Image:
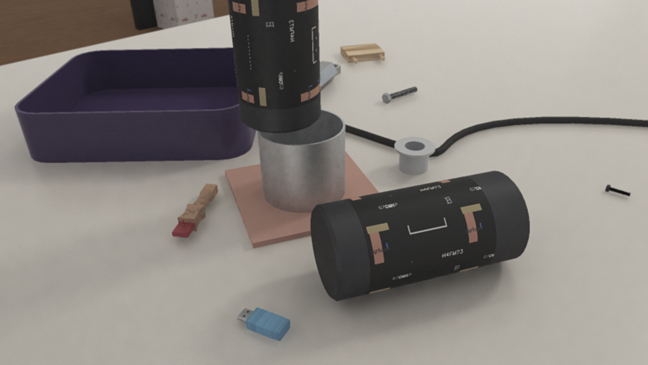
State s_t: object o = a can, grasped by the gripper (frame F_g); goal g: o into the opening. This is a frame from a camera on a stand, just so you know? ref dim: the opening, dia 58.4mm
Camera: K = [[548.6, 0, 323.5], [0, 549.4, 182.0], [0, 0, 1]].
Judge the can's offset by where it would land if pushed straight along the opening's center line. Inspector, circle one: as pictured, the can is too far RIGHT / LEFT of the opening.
Left
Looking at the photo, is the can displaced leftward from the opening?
Yes
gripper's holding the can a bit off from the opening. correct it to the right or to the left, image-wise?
to the right
